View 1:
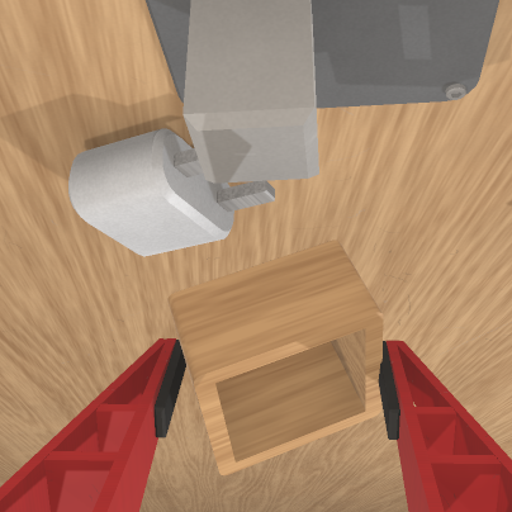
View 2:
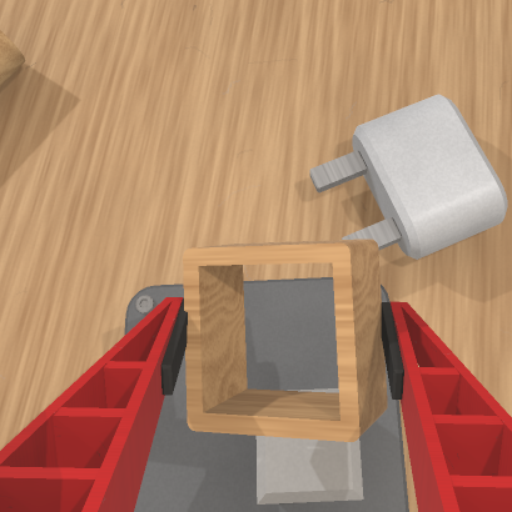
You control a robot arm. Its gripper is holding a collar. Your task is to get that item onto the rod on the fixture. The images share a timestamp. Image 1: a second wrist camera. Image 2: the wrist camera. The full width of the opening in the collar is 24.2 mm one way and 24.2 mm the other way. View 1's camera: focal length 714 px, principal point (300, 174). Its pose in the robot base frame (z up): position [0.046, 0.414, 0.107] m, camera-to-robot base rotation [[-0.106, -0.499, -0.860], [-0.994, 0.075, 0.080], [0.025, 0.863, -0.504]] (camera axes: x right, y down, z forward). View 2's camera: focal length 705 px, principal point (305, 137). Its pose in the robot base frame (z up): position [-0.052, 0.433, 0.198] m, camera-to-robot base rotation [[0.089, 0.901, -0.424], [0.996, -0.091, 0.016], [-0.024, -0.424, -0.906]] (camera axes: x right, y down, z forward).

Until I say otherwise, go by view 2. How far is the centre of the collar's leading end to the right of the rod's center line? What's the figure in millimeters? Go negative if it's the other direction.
0
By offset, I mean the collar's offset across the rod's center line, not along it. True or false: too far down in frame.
False
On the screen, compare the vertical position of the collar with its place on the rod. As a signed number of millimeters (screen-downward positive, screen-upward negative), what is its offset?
-20 mm
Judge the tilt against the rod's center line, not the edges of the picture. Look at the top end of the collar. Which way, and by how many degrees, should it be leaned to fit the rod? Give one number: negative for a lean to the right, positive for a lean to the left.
-20°
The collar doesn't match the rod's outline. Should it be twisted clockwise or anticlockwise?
anticlockwise
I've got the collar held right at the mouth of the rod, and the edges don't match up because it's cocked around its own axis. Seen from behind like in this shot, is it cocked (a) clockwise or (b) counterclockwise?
a
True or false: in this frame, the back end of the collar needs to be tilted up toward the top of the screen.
True
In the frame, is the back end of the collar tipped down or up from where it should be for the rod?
down
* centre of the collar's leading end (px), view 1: (264, 320)
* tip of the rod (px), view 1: (255, 156)
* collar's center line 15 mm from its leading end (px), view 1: (293, 389)
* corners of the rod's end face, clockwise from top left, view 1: (196, 131), (303, 125), (308, 178), (214, 183)
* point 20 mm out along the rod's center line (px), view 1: (254, 264)
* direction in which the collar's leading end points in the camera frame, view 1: [-0.36, -0.60, 0.71]
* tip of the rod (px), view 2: (307, 443)
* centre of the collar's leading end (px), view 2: (303, 323)
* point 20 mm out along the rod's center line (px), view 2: (305, 440)
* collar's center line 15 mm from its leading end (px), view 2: (270, 337)
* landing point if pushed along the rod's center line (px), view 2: (306, 343)
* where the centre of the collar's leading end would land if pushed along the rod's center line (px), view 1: (264, 209)
